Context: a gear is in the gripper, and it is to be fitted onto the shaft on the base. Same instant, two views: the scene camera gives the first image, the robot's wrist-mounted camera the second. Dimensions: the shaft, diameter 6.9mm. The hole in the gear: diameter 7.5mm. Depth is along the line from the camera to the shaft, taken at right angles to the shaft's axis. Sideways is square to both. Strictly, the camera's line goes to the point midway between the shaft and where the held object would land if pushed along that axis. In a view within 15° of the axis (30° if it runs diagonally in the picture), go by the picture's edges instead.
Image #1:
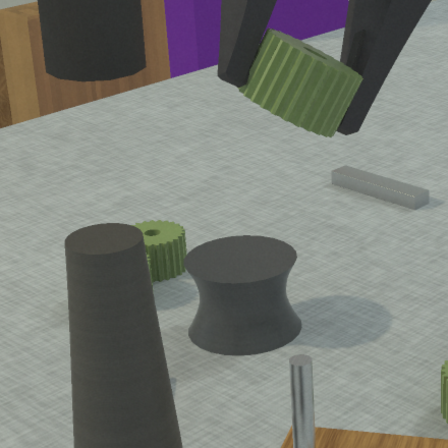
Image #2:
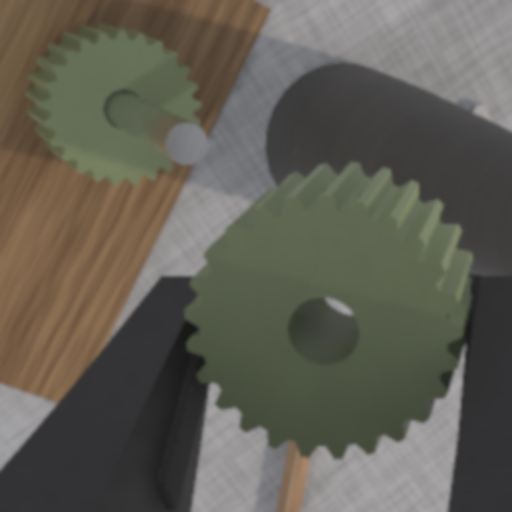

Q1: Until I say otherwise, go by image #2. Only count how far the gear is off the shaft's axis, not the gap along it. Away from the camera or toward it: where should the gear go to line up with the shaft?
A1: Toward it

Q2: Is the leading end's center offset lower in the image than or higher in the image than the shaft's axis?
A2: lower

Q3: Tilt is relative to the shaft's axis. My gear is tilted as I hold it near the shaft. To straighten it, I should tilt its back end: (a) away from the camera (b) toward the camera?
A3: a

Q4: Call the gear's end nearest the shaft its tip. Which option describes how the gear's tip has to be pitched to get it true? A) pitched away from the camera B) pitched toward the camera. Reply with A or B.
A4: B
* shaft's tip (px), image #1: (300, 360)
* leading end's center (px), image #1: (285, 112)
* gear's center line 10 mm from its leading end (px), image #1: (302, 80)
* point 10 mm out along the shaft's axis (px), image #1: (299, 330)
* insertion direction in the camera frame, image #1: [0.00, 0.91, 0.42]
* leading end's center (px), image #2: (352, 284)
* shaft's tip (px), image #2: (186, 144)
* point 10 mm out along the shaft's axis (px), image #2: (203, 153)
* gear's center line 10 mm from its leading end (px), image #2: (337, 309)
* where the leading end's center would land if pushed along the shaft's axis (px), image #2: (185, 178)
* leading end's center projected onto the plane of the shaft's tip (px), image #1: (297, 350)
